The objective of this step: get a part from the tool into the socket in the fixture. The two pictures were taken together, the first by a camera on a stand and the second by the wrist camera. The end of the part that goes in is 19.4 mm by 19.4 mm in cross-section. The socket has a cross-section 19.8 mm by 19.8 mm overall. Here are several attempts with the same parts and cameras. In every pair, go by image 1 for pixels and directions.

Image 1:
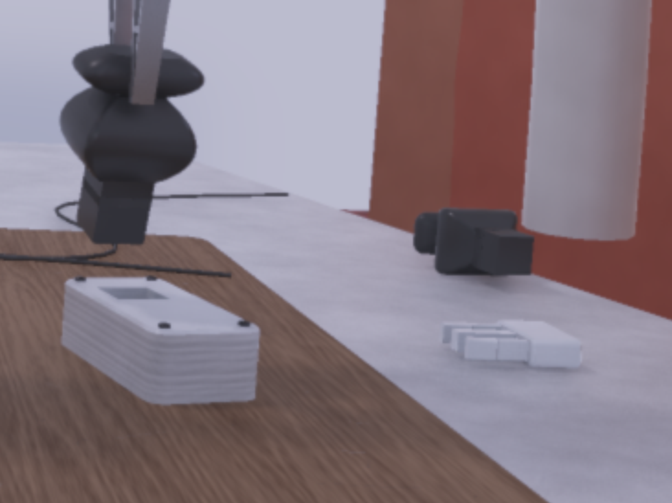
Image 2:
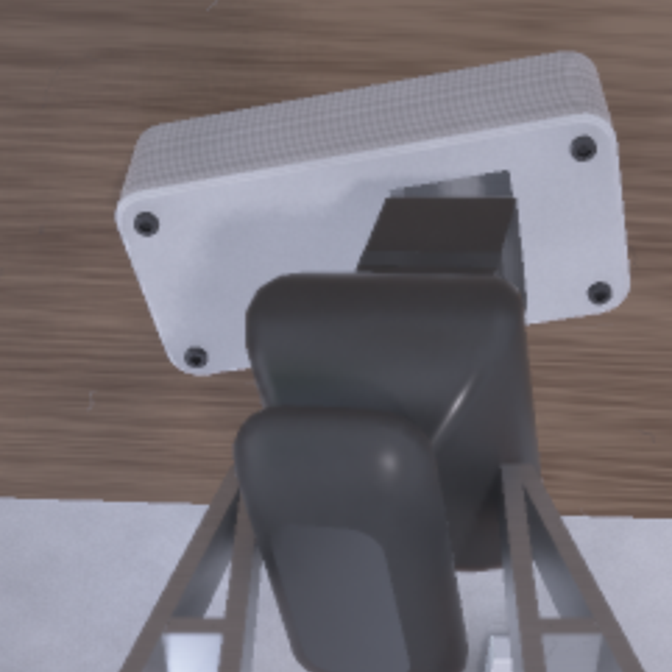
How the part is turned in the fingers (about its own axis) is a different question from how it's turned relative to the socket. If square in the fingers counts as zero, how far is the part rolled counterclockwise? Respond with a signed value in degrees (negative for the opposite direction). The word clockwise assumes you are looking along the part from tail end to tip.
9

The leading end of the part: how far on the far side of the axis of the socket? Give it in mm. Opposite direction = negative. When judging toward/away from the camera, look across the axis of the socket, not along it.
-4

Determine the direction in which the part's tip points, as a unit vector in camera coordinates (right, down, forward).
[-0.16, 0.95, 0.28]

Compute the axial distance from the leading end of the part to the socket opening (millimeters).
21 mm

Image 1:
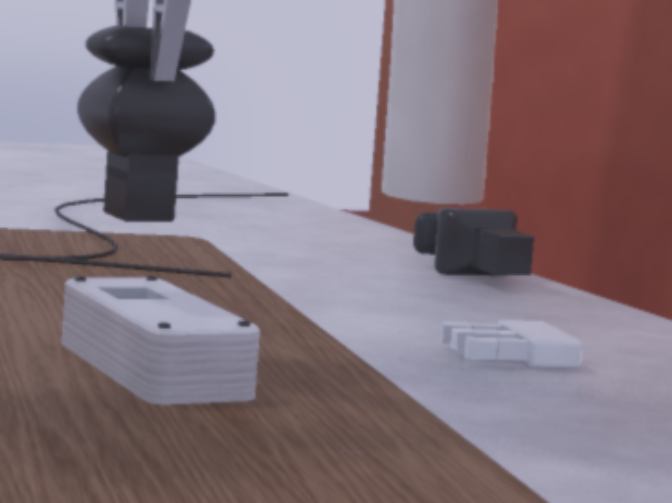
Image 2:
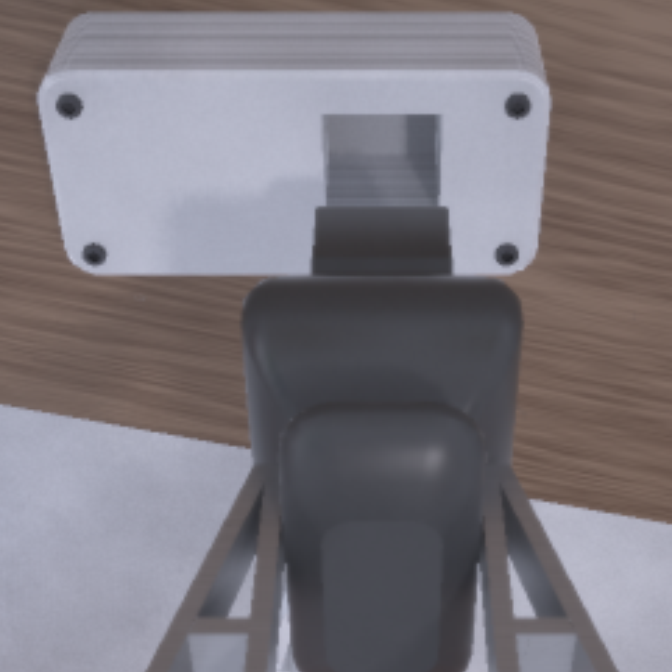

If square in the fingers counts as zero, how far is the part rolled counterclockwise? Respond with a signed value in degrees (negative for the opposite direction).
0

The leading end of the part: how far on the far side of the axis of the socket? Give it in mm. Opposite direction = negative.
0

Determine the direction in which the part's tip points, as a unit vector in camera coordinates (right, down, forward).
[-0.06, 1.00, 0.06]

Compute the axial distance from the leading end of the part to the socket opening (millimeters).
27 mm

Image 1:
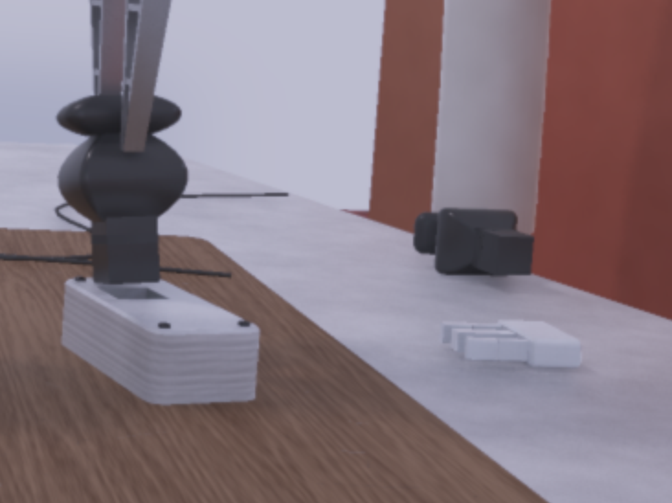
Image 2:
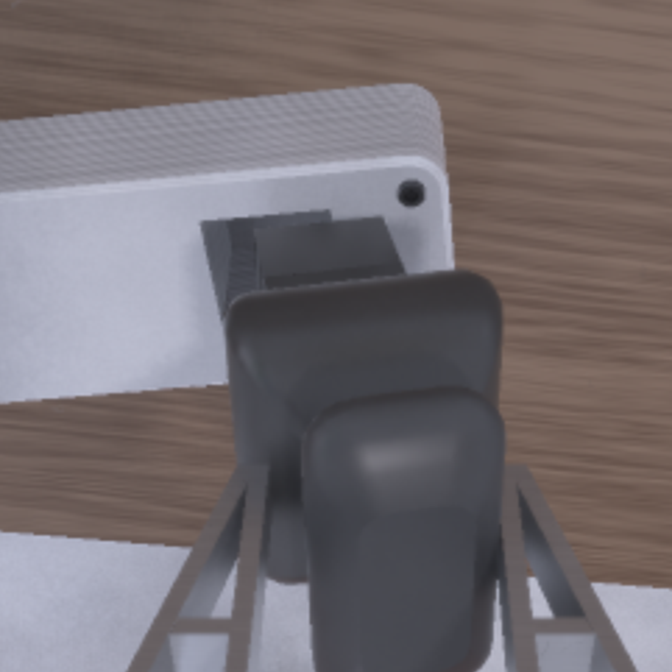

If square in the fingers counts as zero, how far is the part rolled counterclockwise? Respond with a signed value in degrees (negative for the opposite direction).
0

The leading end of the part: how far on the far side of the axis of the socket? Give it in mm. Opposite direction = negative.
6

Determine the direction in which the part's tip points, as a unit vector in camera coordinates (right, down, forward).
[0.04, 0.99, -0.10]

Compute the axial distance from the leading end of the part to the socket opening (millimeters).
2 mm

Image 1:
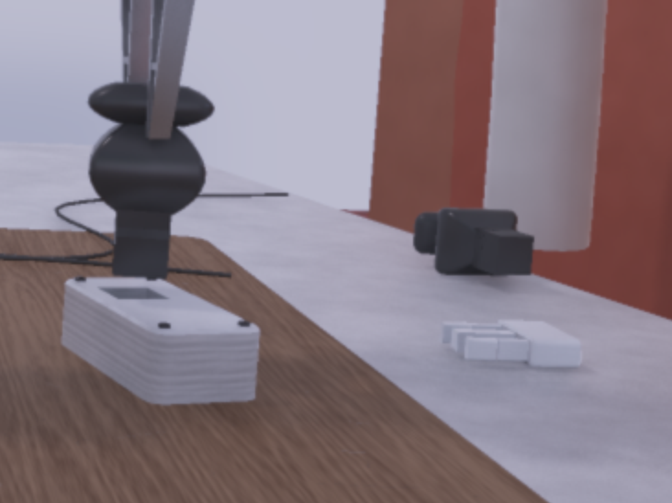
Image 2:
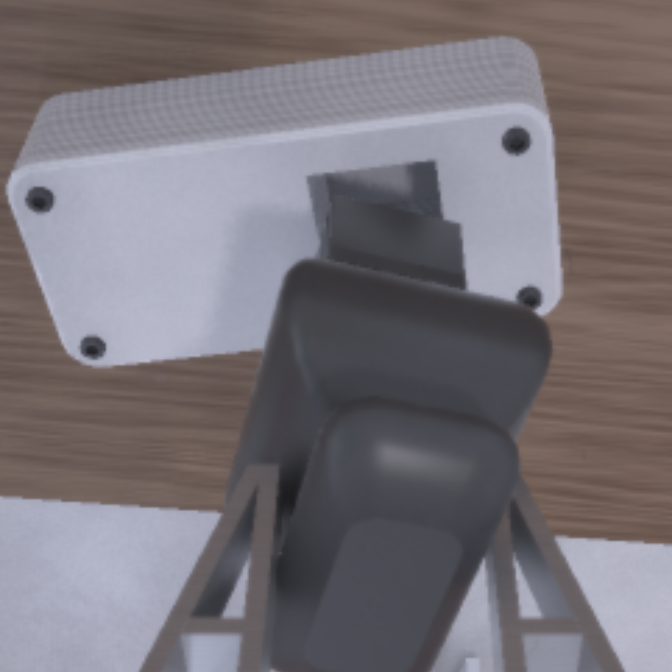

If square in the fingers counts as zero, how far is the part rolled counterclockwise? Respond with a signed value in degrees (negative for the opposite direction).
-15

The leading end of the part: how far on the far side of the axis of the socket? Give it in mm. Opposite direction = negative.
1

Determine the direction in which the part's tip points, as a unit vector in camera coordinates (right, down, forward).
[-0.06, 1.00, 0.06]

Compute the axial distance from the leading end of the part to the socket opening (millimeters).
7 mm

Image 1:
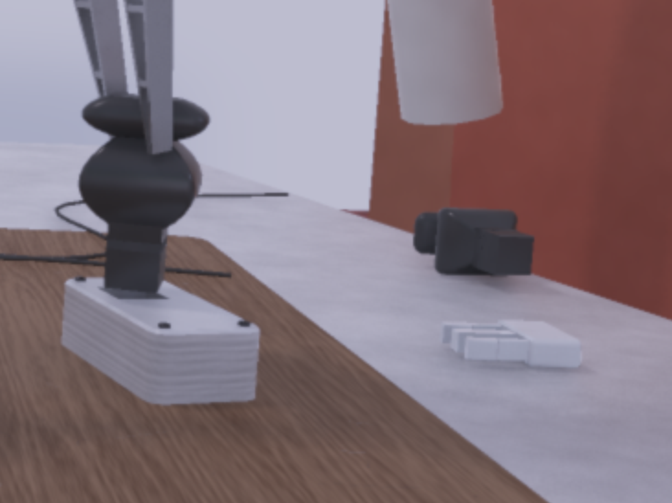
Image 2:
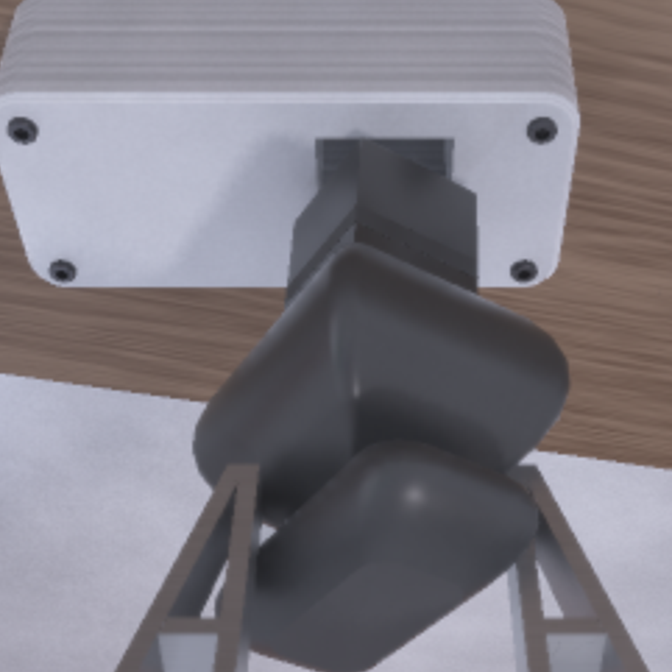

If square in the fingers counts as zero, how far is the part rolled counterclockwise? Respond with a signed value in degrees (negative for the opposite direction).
-32

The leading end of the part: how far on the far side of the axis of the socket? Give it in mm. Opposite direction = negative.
0

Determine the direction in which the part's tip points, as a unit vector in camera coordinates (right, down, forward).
[-0.06, 0.99, 0.10]

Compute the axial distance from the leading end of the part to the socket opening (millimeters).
3 mm
